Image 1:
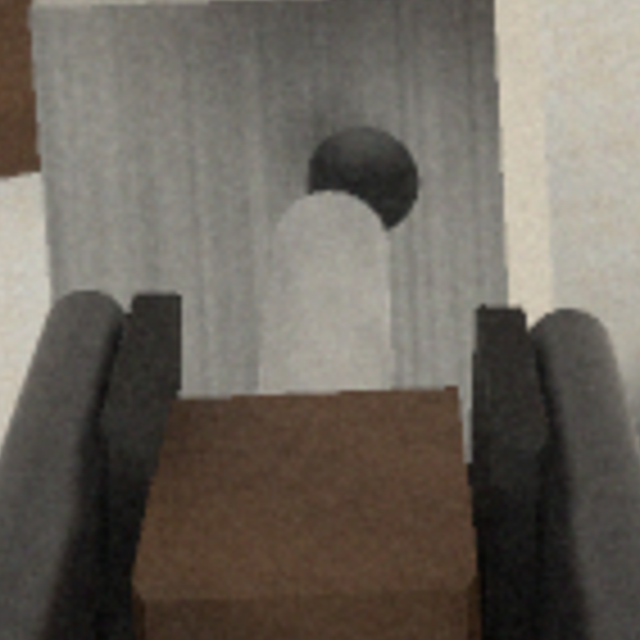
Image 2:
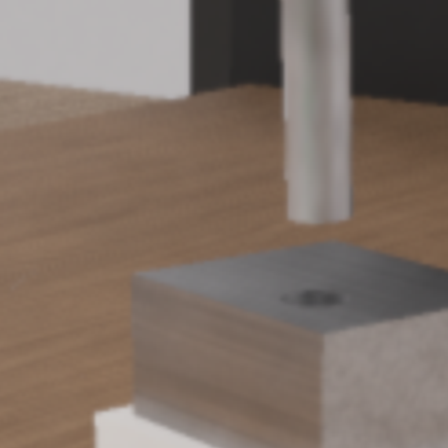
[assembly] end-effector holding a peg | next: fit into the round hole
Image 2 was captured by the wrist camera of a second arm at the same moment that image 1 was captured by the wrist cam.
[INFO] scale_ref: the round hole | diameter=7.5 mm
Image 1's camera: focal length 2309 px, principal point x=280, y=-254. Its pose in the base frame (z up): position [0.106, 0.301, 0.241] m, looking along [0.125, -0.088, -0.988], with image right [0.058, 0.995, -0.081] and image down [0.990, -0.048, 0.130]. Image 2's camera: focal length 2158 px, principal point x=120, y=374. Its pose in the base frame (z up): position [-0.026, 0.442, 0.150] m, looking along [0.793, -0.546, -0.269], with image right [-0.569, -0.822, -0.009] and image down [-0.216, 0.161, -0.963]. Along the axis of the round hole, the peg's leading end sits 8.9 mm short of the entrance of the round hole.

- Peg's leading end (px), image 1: x=329, y=246
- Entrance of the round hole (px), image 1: x=362, y=181
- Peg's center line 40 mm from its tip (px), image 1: x=320, y=553
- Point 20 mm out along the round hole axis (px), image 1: x=346, y=290
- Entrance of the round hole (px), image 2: x=314, y=298
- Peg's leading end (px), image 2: x=320, y=215
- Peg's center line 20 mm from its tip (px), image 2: x=315, y=33
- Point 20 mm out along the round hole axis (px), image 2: x=317, y=118
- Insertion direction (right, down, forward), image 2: [0.01, 0.96, 0.27]
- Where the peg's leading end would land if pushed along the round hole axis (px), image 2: x=319, y=294
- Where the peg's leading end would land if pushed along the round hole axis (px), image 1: x=337, y=200

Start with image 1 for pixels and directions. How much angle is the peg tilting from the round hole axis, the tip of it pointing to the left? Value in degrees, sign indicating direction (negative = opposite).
+3

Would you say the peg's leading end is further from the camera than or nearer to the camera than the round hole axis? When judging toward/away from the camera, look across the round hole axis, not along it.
Further

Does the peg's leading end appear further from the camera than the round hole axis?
Yes

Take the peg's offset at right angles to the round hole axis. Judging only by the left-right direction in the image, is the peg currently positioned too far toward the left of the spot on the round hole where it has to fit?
Yes

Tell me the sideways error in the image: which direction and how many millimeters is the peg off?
Left, 1.4 mm
